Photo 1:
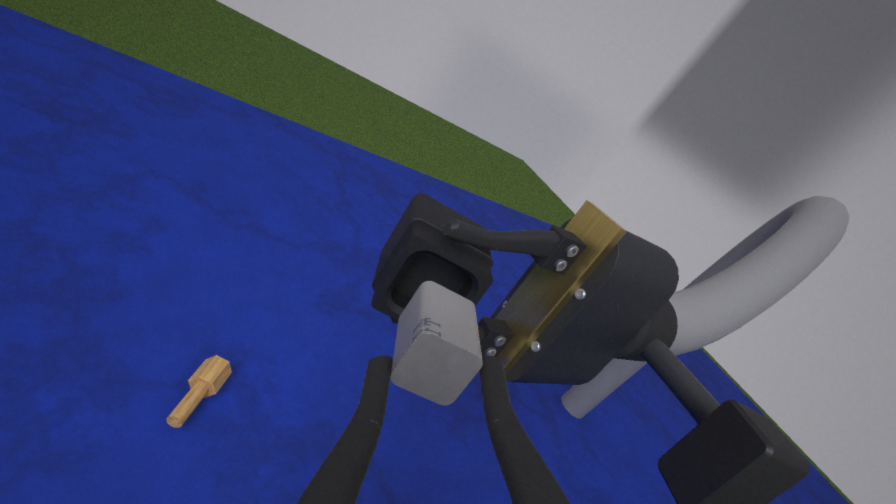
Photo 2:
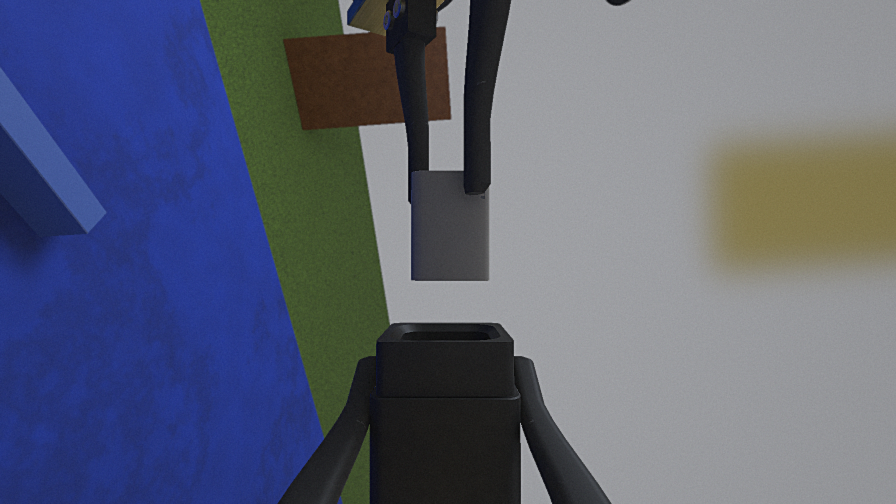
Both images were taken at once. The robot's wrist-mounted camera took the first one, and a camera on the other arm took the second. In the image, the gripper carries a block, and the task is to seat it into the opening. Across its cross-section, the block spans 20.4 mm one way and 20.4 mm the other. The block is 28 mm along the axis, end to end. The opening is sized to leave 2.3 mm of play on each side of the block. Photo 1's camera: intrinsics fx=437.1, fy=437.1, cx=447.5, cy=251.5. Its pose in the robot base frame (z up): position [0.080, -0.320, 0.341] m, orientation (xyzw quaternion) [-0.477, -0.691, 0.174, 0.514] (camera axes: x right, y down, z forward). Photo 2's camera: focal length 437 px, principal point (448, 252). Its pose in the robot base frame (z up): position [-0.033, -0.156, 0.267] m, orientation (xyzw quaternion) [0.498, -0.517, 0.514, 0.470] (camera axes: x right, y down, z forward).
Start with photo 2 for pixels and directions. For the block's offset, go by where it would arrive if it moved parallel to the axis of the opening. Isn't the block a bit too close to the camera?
Yes

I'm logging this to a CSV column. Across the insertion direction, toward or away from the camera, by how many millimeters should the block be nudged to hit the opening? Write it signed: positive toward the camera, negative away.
-1.5

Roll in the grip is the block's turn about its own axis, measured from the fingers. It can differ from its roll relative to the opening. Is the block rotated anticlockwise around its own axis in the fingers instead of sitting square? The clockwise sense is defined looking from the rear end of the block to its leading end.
no

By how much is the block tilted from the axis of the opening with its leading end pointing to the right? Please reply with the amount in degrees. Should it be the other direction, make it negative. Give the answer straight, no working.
0

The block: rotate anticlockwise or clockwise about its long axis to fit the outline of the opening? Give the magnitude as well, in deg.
0°

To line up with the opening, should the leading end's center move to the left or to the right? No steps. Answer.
left

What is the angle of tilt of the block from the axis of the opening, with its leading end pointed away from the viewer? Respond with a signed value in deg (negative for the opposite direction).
0

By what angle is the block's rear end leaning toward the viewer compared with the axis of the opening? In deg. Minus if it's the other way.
0
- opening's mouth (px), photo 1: (431, 292)
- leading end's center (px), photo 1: (436, 314)
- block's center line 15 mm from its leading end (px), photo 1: (436, 341)
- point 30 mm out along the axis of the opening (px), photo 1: (430, 344)
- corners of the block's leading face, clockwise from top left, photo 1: (425, 277), (478, 305), (446, 347), (395, 323)
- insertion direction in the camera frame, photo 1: [-0.02, -0.43, 0.90]
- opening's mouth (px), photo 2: (445, 331)
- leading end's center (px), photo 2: (450, 279)
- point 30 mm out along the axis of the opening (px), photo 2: (445, 223)
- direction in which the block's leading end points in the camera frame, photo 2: [0.00, 1.00, -0.02]
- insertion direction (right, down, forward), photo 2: [0.00, 1.00, -0.02]
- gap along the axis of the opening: 14.4 mm
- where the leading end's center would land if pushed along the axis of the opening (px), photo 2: (450, 331)
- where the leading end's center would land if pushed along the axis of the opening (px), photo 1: (436, 291)

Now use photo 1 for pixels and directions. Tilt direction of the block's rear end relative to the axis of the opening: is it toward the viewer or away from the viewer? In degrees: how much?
0°

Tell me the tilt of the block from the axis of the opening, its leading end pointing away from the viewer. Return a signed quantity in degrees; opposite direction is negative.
0
